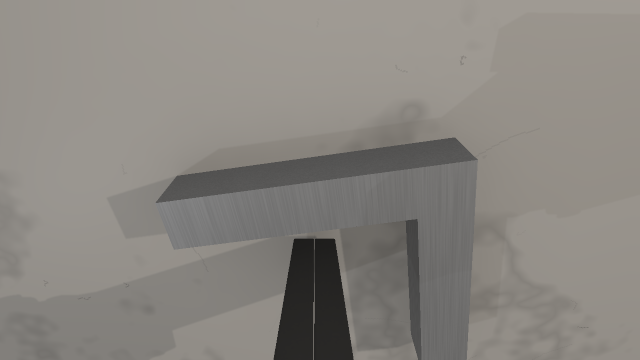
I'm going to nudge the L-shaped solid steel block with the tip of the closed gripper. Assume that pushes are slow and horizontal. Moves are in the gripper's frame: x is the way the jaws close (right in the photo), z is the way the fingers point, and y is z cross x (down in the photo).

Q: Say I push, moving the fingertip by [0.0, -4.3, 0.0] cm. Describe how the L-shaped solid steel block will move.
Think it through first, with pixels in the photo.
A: The push goes from [314, 263] to [314, 137].
In the photo, it goes mostly up.
The center of mass is at [373, 235]. Projected to the push's height, it's at [371, 229].
The push's line passes left of the center of mass.
Pushing up, left of the center of mass, turns it clockwise.
Answer: It slides, and turns clockwise by about 25° (seen from above).
